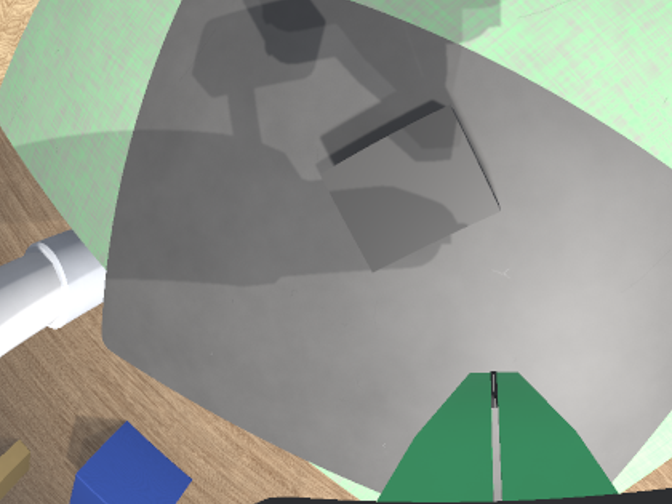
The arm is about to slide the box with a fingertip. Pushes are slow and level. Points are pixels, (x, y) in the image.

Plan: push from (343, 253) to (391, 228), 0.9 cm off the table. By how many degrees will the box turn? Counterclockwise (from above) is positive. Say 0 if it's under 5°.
19
